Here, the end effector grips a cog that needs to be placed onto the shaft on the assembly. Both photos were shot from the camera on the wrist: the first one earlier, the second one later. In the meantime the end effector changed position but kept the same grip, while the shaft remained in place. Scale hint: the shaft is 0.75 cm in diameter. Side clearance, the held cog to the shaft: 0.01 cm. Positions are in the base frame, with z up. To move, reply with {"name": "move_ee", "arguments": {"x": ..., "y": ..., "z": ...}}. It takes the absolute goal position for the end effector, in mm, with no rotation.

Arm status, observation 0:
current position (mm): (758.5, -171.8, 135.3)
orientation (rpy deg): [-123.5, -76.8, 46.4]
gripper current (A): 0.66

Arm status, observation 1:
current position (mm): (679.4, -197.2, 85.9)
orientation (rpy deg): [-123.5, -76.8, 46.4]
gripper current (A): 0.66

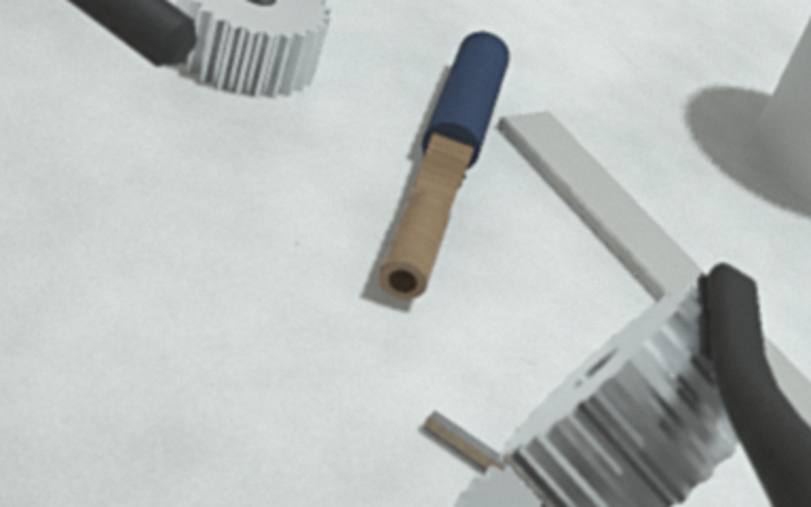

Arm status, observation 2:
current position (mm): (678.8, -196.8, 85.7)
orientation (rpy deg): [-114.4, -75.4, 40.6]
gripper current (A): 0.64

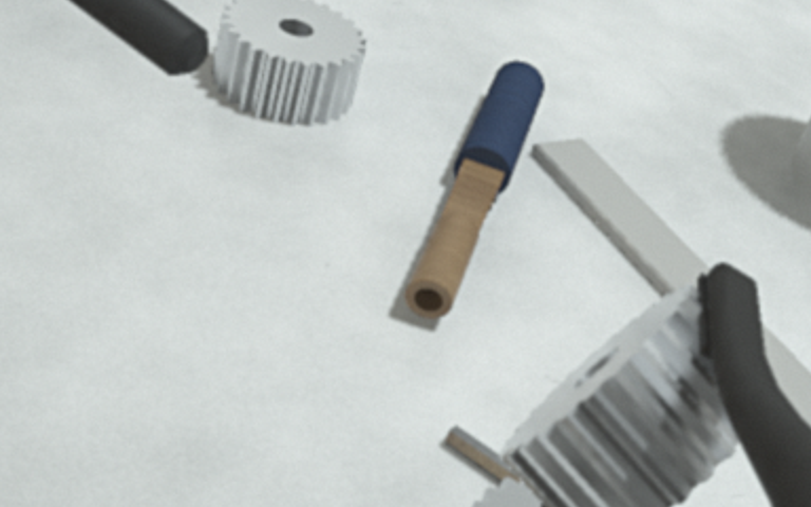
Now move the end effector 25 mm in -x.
{"name": "move_ee", "arguments": {"x": 653.8, "y": -196.8, "z": 85.7}}
